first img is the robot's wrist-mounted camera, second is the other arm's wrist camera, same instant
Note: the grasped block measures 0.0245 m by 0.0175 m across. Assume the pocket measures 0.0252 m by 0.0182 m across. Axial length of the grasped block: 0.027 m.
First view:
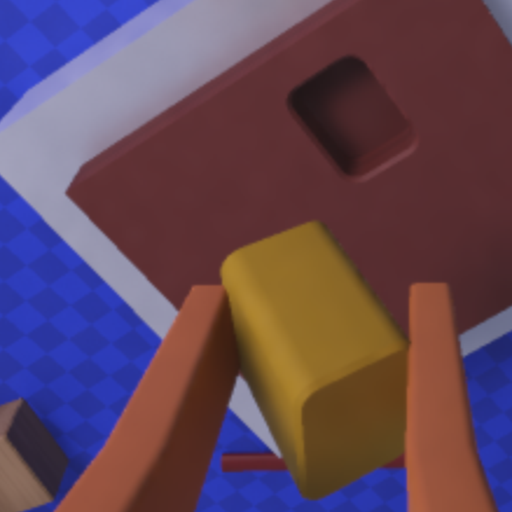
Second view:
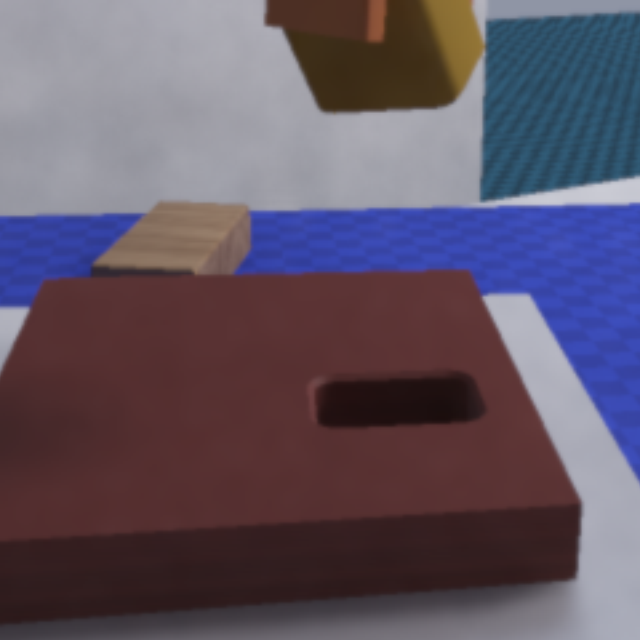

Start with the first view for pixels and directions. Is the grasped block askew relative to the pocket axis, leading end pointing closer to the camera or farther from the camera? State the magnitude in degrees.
Closer, 8°

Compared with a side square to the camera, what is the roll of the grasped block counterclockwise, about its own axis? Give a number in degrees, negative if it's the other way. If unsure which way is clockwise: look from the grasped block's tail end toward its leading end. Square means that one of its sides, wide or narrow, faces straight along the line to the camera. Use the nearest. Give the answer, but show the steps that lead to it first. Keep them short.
Across its leading end, its midline runs from [230, 309] to [324, 271]
Square to the camera, that would run from [233, 319] to [321, 261]
So it's rolled about 17° clockwise
Final answer: -17

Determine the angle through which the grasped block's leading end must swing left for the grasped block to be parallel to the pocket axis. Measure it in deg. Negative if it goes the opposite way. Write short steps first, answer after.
Leading end at [278, 289]
20 mm back along its center line: [336, 387]
If it were straight, that would be at [268, 386]
The difference has a component of 67.8 px right
At about 7.42 px/mm, that's 67.8 / 7.42 = 9.1 mm
Its tail end leans asin(9.1 / 20) = 27° that way, so its leading end points left
Final answer: -27

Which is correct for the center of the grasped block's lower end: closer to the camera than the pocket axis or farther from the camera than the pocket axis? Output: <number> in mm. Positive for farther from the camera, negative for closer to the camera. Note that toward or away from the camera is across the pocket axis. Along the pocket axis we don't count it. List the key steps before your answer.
The first view: leading end at [278, 289], pocket at [353, 121]
The second view: leading end at [403, 80], pocket at [396, 397]
Let g be the gap along the axis, d the offset away from the first view's camera, and s the offset to the right in the first view
s ≈ -12.6 mm
In the first view it looks 25.7 mm out along the axis: 0.44 g + 0.89 d + 0.08 s = 25.7
In the second view it looks 48.8 mm out along the axis: 0.91 g + 0.22 d - 0.37 s = 48.8
Solving: g = 46.8 mm, d = 6.8 mm
Final answer: 6.8

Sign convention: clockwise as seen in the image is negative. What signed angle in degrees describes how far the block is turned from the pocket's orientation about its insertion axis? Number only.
-31

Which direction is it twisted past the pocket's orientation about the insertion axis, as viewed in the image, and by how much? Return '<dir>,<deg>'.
clockwise,31

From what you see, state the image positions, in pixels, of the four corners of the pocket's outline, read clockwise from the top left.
[283, 98], [356, 52], [422, 142], [351, 185]

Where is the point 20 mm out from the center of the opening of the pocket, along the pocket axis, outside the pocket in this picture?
[356, 168]

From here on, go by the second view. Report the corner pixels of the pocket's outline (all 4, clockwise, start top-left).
[312, 377], [465, 371], [484, 418], [318, 426]

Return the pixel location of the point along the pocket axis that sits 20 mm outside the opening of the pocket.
[396, 277]

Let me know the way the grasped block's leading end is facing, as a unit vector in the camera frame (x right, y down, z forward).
[0.25, 0.69, 0.68]

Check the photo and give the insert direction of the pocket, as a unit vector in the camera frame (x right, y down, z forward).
[-0.05, 0.92, 0.38]

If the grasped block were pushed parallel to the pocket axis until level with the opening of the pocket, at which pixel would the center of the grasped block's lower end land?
[400, 361]

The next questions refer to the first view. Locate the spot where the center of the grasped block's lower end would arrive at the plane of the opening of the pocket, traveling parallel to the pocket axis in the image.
[293, 147]

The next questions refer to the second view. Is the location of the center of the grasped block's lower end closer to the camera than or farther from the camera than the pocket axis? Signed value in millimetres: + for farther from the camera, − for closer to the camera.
14.2
